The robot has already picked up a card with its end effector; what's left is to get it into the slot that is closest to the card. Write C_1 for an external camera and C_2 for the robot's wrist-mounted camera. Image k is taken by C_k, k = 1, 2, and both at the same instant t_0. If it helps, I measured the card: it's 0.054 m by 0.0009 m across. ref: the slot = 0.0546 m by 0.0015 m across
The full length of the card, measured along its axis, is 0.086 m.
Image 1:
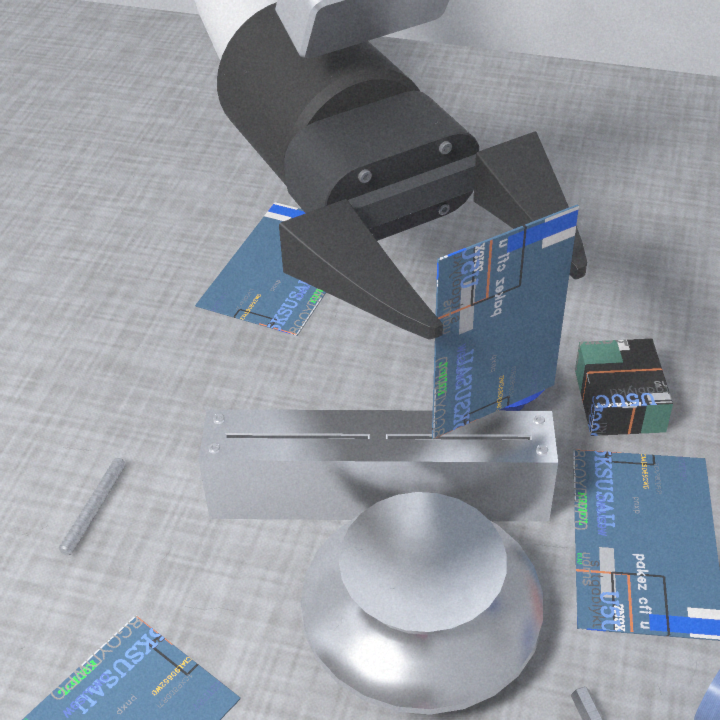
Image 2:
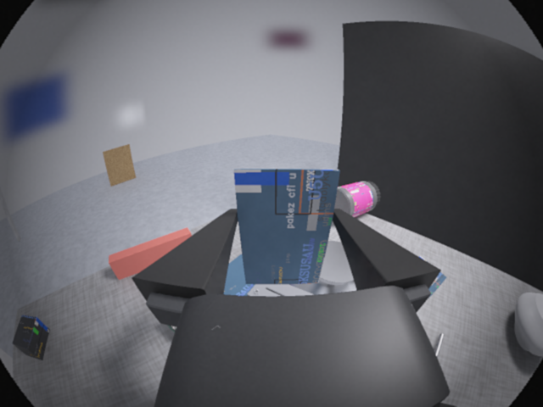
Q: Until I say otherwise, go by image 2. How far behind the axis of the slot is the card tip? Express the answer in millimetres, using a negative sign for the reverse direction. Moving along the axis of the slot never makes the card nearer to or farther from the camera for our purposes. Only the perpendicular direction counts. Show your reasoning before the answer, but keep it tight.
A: Image 2: tip at (282, 284), slot at (296, 301)
Image 1: tip at (494, 411), slot at (458, 436)
Let g be the gap along the axis, d the offset away from image 2's camera, and s the offset to the right in image 2
s ≈ -11.8 mm
In image 2 it looks 11.2 mm out along the axis: 0.57 g + 0.82 d + 0.06 s = 11.2
In image 1 it looks 10.3 mm out along the axis: 0.66 g - 0.68 d - 0.33 s = 10.3
Solving: g = 14.4 mm, d = 4.5 mm
So: 4.5
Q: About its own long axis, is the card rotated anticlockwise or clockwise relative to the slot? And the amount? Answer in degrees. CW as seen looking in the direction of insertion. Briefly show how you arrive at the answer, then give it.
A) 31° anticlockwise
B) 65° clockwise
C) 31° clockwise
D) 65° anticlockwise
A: Across its tip, its midline runs from (247, 283) to (316, 282)
Matched to the slot, that would run from (253, 271) to (314, 296)
So it's rolled about 31° anticlockwise
So: A
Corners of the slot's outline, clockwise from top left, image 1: (389, 435), (528, 435), (528, 438), (389, 438)
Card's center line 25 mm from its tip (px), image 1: (498, 364)
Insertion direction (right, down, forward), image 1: [0.02, 0.70, 0.71]
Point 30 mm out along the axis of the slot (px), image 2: (300, 276)
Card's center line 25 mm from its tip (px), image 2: (283, 260)
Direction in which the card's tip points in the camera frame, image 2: [0.00, 0.89, 0.46]
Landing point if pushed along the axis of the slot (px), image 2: (281, 295)
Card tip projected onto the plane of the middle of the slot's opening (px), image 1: (491, 436)
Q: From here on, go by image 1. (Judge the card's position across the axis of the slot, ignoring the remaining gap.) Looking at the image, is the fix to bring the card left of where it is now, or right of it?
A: The fix is to bring it left.
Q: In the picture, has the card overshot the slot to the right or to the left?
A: It has overshot to the right.
